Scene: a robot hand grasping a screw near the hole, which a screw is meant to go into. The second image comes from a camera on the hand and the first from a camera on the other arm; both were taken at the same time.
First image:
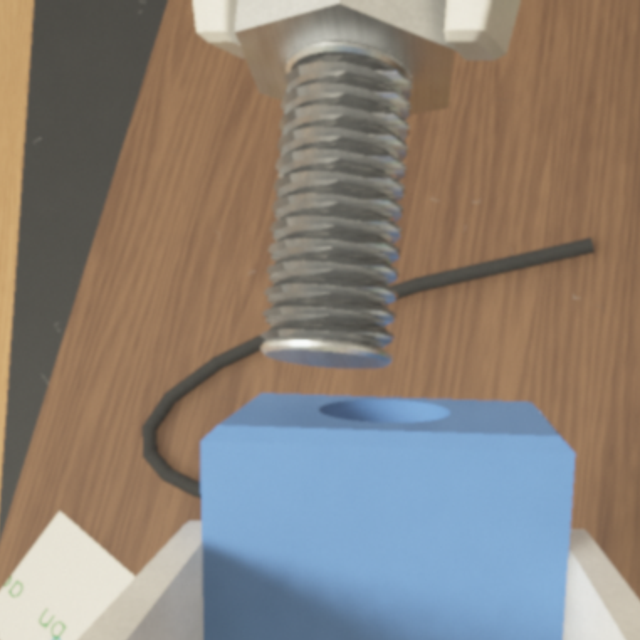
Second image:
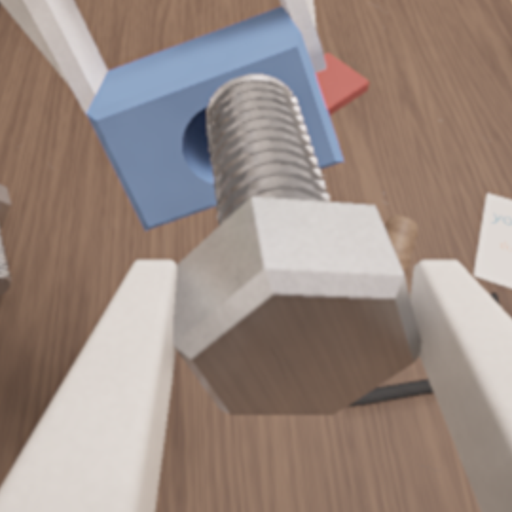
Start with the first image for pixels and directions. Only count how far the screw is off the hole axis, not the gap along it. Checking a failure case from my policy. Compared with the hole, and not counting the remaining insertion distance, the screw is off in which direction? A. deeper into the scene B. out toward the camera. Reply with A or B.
B
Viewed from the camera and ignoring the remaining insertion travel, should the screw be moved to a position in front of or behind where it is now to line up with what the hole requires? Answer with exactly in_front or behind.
behind
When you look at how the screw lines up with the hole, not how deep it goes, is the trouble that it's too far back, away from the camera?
No
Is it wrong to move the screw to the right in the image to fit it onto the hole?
No
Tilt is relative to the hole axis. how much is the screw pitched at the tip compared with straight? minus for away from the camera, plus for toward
+14°
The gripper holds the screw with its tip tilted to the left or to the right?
The tip is tilted to the left.
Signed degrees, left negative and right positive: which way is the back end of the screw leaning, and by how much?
+3°
